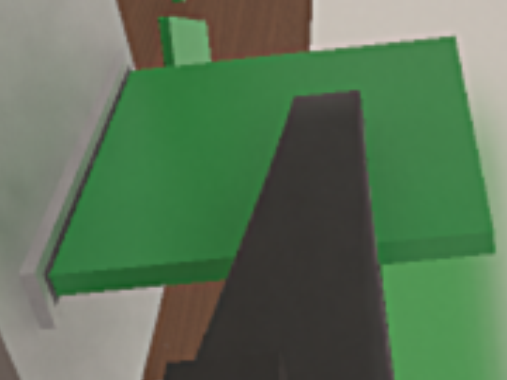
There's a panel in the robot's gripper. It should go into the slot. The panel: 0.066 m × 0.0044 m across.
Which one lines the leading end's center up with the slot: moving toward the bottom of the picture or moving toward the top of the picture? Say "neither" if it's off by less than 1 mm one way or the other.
neither
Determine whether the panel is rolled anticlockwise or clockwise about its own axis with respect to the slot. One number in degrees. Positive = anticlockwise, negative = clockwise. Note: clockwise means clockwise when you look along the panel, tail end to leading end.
0.0
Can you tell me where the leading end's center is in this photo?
(98, 167)
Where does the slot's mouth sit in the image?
(98, 167)
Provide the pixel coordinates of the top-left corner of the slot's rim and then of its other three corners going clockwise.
(129, 63), (136, 90), (55, 306), (43, 274)
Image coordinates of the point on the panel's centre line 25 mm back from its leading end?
(233, 153)
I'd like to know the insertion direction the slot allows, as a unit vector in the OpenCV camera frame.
[-0.99, 0.10, 0.05]
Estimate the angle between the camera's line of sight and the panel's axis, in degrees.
71.6
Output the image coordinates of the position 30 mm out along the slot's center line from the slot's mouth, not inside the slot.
(260, 150)
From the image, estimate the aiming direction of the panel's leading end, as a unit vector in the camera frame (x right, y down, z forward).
[-0.99, 0.10, 0.05]
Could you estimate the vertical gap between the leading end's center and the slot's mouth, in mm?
0.2
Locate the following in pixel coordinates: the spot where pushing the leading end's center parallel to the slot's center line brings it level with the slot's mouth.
(98, 167)
